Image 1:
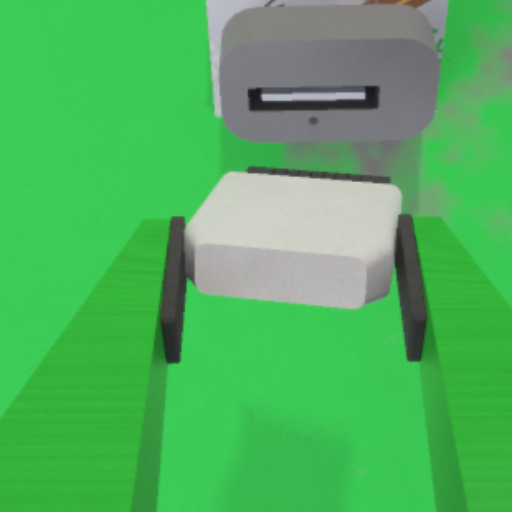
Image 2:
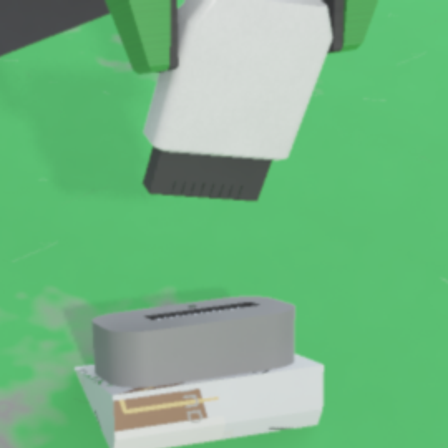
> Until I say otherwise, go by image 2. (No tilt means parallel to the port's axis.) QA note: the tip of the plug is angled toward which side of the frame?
Left

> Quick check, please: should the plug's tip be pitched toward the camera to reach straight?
Yes
